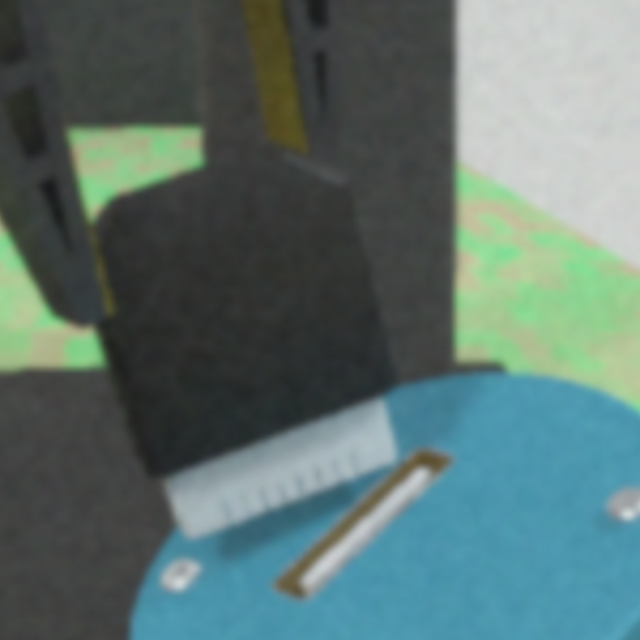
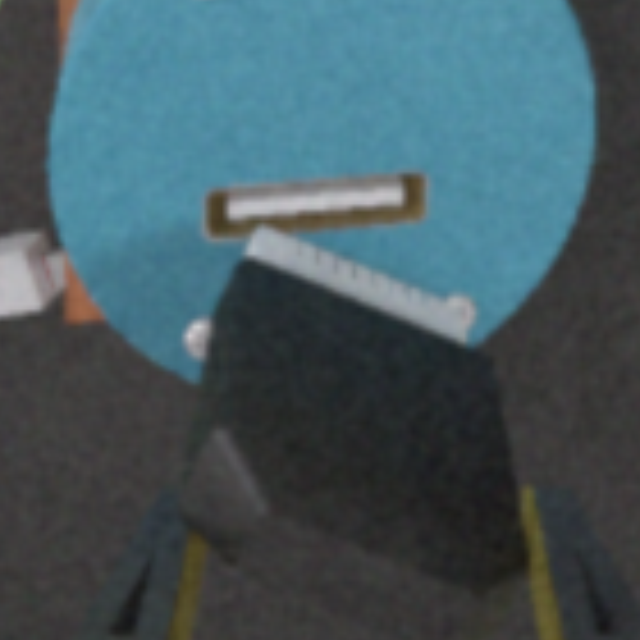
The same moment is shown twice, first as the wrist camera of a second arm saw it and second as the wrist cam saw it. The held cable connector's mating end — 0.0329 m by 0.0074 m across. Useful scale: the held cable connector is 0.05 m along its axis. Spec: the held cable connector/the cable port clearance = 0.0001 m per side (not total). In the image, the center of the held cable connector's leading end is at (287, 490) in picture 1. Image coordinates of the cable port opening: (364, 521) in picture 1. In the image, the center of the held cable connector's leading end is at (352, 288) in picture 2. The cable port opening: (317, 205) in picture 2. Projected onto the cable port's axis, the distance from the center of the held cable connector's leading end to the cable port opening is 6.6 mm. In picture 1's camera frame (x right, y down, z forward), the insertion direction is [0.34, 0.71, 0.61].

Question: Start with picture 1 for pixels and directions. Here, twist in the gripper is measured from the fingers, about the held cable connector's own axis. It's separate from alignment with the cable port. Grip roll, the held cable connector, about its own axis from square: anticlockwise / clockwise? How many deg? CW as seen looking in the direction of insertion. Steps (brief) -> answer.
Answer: Across its leading end, its midline runs from (182, 530) to (390, 450)
Square in the fingers, that would run from (203, 547) to (366, 436)
So it's rolled about 24° clockwise
So: 24° clockwise
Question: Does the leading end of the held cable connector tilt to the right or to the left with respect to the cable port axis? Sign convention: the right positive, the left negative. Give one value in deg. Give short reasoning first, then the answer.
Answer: Leading end at (287, 490)
30 mm back along its center line: (234, 307)
If it were straight, that would be at (209, 323)
The difference has a component of 29.6 px to the right
At about 7.31 px/mm, that's 29.6 / 7.31 = 4.0 mm
Its rear end leans asin(4.0 / 30) = 8° that way, so its leading end points to the left
So: -8
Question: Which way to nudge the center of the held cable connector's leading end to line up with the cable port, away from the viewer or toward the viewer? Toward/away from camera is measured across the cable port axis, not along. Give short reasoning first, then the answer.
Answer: Picture 1: leading end at (287, 490), cable port at (364, 521)
Picture 2: leading end at (352, 288), cable port at (317, 205)
Let g be the gap along the axis, d the offset away from picture 1's camera, and s the offset to the right in picture 1
s ≈ -8.3 mm
In picture 1 it looks 8.7 mm out along the axis: 0.82 g + 0.58 d + 0.01 s = 8.7
In picture 2 it looks 2.0 mm across the axis (right is positive): -0.68 d - 0.73 s = 2.0
Solving: g = 6.5 mm, d = 6.0 mm
So: toward
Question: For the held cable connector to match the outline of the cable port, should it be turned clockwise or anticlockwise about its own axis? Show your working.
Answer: Across its leading end, its midline runs from (182, 530) to (390, 450)
Matched to the cable port, that would run from (203, 547) to (366, 436)
So it's rolled about 24° clockwise
So: anticlockwise
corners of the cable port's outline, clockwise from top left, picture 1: (269, 586), (420, 447), (456, 458), (304, 601)
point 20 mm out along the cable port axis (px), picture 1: (316, 413)
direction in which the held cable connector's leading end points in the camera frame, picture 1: [0.23, 0.80, 0.55]
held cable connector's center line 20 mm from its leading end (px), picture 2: (353, 383)
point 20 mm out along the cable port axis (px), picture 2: (337, 286)
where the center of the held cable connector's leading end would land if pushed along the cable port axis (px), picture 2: (345, 261)
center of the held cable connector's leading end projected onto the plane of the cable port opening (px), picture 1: (303, 523)
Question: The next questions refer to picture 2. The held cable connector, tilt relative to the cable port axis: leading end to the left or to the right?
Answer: right
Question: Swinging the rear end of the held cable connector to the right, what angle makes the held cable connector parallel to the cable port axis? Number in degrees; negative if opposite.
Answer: 8
